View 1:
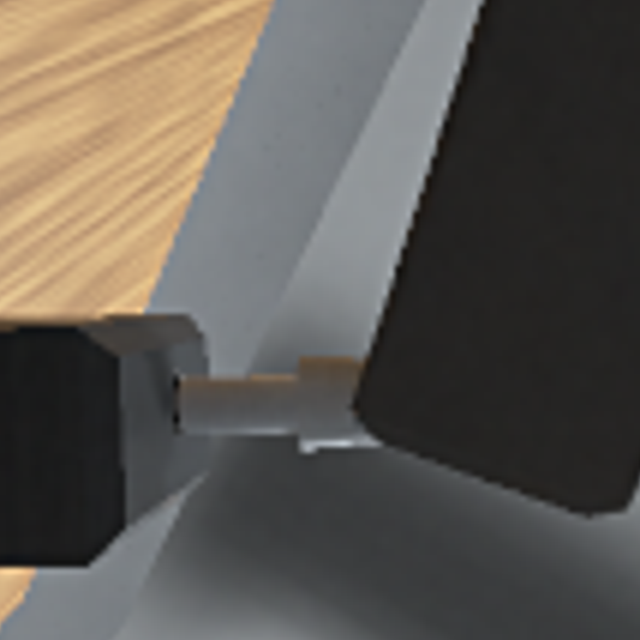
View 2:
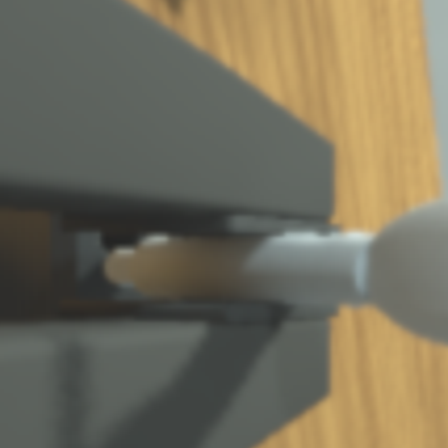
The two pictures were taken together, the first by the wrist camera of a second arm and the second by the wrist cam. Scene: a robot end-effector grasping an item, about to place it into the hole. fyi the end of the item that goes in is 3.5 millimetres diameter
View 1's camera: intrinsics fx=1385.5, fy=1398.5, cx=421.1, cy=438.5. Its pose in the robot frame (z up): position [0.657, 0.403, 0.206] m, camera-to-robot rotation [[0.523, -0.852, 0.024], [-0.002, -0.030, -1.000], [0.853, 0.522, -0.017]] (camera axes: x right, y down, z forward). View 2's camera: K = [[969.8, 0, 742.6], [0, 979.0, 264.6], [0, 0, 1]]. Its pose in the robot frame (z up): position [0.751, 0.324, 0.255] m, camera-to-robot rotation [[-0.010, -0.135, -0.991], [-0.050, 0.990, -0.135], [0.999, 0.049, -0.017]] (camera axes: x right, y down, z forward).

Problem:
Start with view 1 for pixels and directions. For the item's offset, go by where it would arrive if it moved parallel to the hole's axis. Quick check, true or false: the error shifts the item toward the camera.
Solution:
True
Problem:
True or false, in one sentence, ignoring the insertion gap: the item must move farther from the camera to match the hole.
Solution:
True, it must move farther from the camera.
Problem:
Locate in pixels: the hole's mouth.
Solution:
(179, 403)
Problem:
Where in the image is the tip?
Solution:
(182, 405)
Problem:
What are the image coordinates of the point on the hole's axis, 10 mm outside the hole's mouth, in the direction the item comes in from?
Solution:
(330, 400)
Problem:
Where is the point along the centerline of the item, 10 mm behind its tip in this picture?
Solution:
(338, 401)
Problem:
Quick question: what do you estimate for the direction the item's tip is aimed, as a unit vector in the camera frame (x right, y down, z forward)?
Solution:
[-1.00, 0.02, 0.04]
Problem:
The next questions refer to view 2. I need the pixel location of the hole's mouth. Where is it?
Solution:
(121, 238)
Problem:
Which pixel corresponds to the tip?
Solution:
(123, 267)
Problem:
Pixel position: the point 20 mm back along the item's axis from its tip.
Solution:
(228, 268)
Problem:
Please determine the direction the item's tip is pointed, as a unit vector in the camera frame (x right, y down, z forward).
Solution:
[-0.83, -0.01, 0.55]
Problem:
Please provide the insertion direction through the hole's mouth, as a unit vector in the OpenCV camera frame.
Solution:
[-0.83, -0.01, 0.55]
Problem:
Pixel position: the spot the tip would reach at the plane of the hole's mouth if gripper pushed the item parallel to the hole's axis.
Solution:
(119, 267)
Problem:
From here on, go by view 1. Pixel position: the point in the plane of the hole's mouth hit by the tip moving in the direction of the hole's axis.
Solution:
(170, 405)
